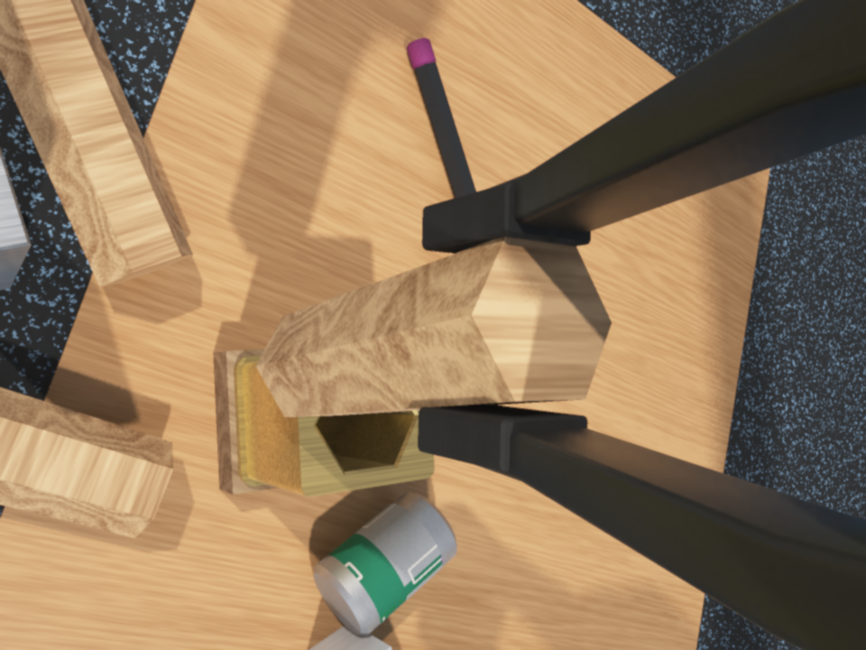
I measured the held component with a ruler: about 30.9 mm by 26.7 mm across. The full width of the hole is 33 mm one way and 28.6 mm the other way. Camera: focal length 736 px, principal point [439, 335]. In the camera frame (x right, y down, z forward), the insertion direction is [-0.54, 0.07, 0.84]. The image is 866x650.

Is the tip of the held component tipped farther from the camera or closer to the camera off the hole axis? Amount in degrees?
closer, 1°

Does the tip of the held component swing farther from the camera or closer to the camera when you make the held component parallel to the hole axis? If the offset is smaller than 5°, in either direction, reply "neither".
neither

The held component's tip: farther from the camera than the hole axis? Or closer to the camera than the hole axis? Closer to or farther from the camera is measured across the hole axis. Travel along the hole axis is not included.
closer

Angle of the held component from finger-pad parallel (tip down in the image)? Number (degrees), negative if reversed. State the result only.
7

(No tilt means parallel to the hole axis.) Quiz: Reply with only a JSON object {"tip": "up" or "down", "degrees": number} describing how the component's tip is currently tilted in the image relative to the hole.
{"tip": "down", "degrees": 3}

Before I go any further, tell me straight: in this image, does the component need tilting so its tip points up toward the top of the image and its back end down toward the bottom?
Yes

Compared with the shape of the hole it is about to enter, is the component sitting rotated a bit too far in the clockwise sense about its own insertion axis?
Yes

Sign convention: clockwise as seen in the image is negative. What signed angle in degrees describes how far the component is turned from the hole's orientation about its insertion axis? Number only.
-3

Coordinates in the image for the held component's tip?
[310, 366]

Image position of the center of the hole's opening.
[368, 420]

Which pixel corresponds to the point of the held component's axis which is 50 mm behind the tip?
[407, 346]

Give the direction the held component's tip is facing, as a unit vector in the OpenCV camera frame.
[-0.56, 0.12, 0.82]

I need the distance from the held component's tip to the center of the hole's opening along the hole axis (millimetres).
9.5 mm

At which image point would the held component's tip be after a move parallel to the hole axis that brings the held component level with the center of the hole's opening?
[297, 367]

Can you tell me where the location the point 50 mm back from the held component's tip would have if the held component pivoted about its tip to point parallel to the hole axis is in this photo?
[404, 359]

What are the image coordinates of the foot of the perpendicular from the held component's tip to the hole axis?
[384, 421]
